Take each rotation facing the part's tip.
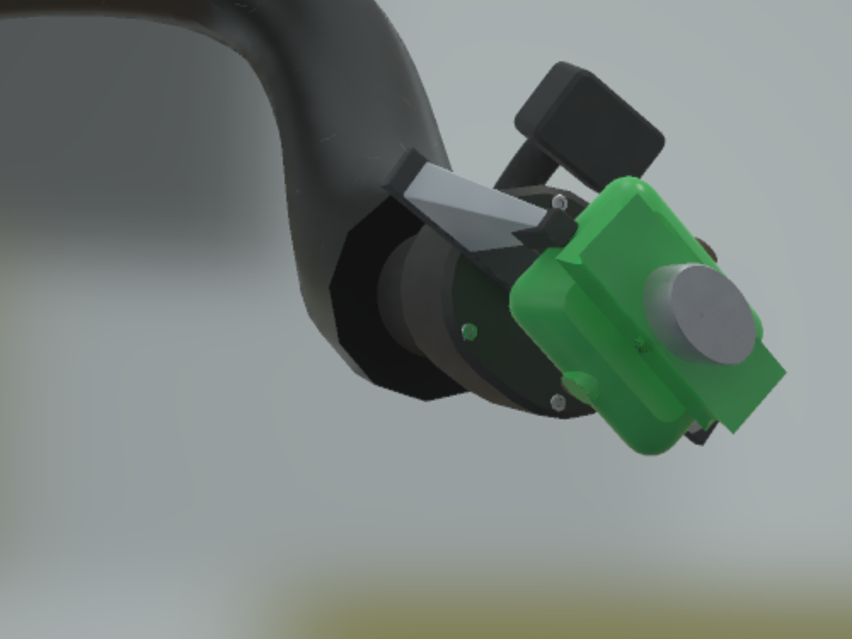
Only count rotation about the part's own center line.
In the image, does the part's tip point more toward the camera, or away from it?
toward
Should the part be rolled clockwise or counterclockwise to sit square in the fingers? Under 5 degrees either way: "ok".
counterclockwise
